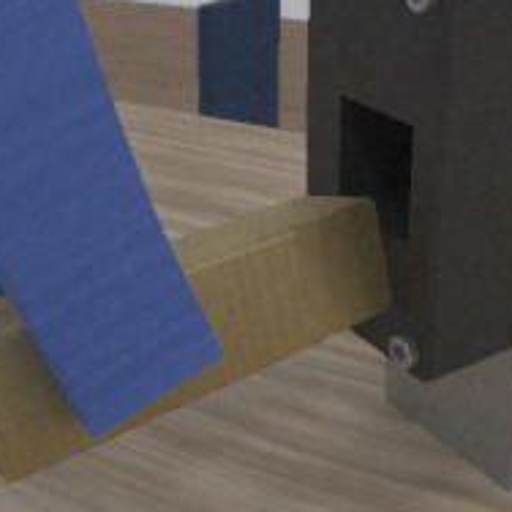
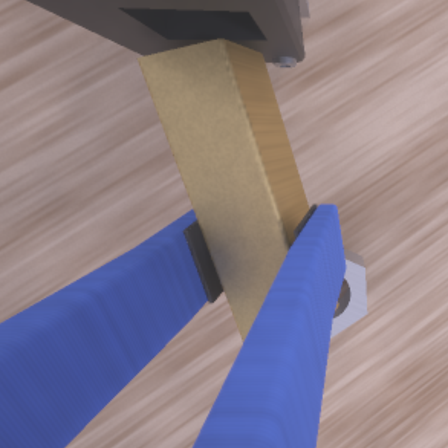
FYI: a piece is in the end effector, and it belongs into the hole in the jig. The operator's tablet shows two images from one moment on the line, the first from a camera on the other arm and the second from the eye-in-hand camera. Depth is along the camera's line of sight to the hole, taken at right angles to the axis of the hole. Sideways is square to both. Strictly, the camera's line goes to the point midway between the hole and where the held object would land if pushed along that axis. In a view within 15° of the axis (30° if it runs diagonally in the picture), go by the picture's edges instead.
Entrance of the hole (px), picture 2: (204, 26)
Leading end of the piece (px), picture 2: (205, 56)
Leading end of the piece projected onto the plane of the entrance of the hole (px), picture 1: (354, 247)
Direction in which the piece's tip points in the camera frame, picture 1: [0.64, -0.23, 0.74]
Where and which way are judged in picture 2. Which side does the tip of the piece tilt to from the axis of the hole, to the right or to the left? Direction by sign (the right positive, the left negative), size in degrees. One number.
-9
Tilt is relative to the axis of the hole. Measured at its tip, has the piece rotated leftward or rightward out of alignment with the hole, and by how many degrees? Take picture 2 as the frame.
Leftward, 9°
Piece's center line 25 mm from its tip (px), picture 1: (233, 295)
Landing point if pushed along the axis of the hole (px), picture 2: (204, 47)
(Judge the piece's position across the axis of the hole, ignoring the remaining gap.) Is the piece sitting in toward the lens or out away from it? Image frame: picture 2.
out
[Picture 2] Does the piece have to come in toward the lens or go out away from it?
in
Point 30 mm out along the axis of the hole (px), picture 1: (214, 203)
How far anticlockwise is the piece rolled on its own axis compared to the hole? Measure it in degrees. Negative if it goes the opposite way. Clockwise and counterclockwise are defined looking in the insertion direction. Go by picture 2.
+16
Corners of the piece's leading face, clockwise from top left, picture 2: (133, 58), (221, 38), (264, 54), (192, 70)
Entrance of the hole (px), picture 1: (373, 167)
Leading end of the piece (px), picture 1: (345, 250)
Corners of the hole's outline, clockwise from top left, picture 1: (341, 94), (413, 126), (407, 244), (338, 203)
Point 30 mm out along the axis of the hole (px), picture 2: (228, 175)
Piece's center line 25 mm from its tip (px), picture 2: (240, 158)
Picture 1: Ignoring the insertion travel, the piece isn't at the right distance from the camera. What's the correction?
Bring it closer to the camera.
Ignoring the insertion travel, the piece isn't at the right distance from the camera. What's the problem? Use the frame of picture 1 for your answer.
It's too far from the camera.
